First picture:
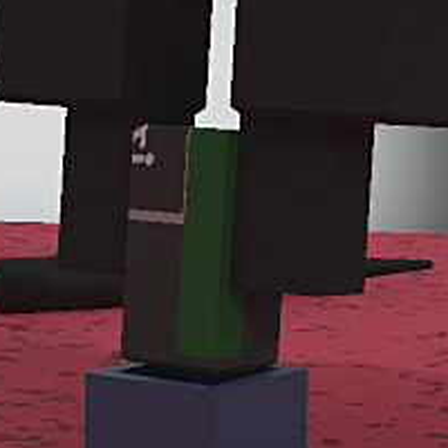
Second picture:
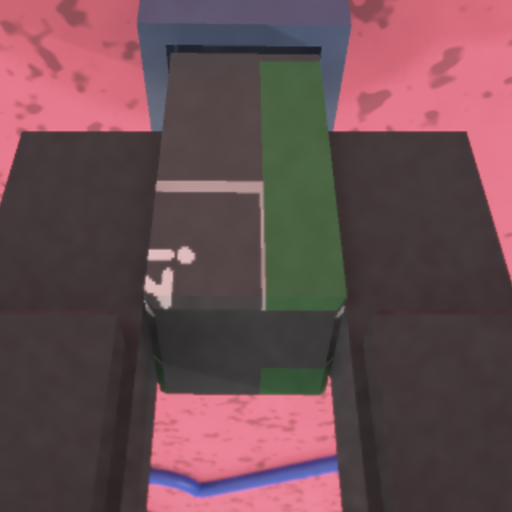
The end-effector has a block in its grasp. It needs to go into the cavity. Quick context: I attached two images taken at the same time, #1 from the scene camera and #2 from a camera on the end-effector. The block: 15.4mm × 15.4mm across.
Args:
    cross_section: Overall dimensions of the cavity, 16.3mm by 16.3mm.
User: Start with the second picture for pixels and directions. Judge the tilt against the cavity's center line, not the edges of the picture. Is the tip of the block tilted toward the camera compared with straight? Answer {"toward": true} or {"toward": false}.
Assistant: {"toward": false}
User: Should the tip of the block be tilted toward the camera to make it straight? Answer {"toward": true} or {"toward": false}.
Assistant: {"toward": true}
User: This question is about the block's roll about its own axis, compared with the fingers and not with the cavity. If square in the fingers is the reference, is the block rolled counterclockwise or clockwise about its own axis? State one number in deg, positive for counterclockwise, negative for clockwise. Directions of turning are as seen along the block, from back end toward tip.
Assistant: -1
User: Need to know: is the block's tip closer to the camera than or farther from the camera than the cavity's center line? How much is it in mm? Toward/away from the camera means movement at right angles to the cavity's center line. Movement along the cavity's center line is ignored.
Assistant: 0 mm
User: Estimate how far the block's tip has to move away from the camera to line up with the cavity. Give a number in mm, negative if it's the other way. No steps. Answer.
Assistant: 0
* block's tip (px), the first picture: x=199, y=364
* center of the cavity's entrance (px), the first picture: x=198, y=370
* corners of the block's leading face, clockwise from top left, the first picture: x=127, y=361, x=188, y=355, x=270, y=366, x=211, y=373
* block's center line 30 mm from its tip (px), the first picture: x=212, y=144
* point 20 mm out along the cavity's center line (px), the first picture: x=199, y=224
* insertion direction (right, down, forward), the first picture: [-0.02, 0.99, 0.11]
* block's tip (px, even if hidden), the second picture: x=244, y=107
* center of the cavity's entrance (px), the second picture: x=242, y=102
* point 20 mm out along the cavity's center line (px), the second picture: x=242, y=248
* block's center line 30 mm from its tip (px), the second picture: x=244, y=334
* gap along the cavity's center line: 1 mm
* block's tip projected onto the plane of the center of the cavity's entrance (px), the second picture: x=244, y=102
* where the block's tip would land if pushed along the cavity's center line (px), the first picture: x=199, y=370
